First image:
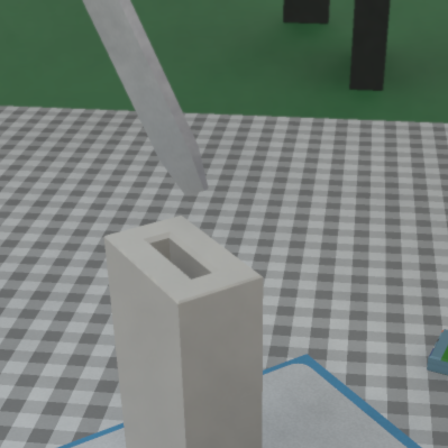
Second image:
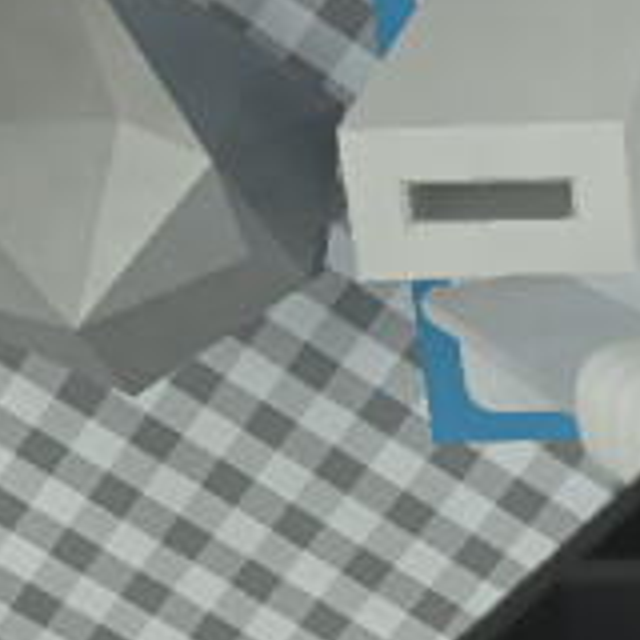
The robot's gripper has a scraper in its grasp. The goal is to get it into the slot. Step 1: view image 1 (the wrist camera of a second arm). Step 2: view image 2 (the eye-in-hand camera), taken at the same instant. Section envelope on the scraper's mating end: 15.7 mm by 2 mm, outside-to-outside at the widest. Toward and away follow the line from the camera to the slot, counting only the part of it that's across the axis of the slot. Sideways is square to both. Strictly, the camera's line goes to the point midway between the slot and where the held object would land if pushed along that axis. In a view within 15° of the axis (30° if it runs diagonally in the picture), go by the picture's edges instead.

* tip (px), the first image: (196, 191)
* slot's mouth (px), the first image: (180, 254)
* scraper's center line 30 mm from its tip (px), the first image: (125, 43)
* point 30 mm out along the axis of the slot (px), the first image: (172, 106)
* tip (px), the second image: (476, 284)
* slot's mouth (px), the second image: (490, 204)
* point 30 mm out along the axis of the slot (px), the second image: (440, 316)
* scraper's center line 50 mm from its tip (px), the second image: (620, 366)
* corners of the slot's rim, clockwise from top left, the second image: (406, 188), (569, 183), (573, 221), (411, 226)
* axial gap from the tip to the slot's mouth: 12.4 mm
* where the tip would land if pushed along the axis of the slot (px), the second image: (495, 240)
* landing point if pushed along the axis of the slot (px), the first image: (198, 248)
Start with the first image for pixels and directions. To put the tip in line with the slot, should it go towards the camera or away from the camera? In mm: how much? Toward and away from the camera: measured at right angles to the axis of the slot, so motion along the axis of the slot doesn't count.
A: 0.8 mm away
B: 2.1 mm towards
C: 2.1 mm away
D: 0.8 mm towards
B
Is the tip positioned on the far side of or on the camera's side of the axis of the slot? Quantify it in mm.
far side, 2.1 mm
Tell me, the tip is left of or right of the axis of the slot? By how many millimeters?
right, 3.7 mm
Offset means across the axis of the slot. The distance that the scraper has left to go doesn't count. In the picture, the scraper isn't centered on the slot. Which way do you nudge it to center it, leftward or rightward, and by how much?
Leftward, 3.7 mm
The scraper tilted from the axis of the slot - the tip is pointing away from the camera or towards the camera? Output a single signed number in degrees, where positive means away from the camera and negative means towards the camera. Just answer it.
-17.8
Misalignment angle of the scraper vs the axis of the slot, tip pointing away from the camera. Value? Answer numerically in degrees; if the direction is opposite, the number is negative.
-17.8
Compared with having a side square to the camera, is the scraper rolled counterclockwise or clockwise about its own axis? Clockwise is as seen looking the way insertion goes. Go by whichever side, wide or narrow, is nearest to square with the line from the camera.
counterclockwise
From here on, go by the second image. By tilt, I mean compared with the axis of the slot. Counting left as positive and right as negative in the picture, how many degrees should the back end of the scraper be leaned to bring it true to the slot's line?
16.5°
